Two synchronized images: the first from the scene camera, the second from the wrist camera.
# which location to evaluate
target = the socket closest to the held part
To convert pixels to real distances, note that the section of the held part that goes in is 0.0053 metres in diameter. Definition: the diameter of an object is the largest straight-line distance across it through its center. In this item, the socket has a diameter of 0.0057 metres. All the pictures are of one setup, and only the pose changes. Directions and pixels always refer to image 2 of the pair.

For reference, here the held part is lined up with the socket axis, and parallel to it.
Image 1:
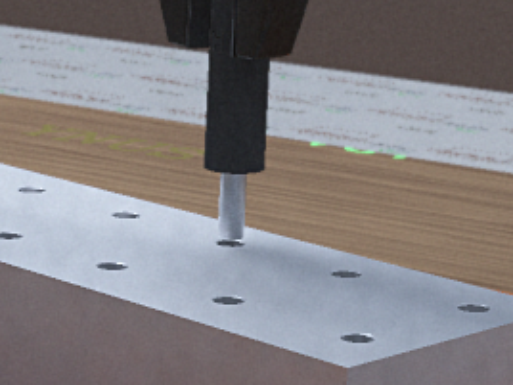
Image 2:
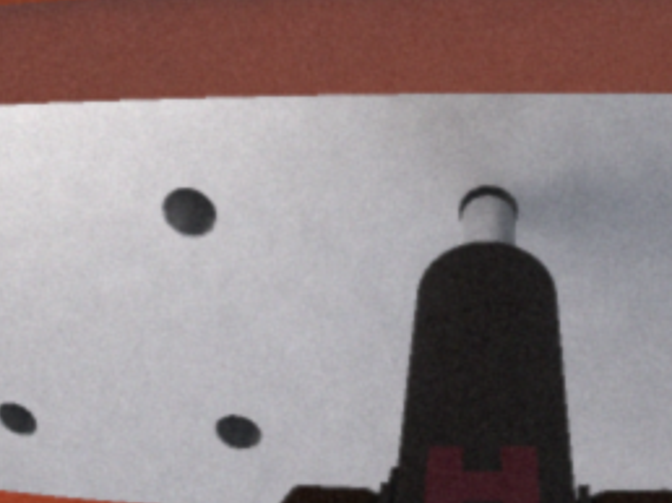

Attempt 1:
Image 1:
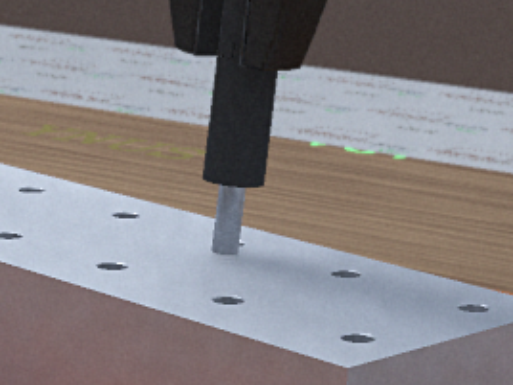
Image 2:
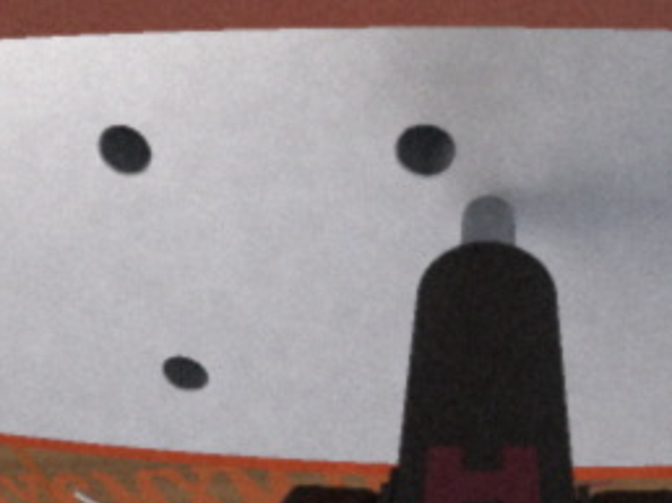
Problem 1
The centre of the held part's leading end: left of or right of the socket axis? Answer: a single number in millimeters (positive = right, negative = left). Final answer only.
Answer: 6.9
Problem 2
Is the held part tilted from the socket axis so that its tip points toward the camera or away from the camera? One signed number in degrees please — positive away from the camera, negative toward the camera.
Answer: 4.2
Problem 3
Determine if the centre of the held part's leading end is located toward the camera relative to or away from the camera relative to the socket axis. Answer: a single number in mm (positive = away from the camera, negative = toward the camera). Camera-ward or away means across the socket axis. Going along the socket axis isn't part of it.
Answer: 6.6
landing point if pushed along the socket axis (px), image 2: (488, 215)
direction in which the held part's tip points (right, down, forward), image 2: [-0.04, -0.48, 0.87]
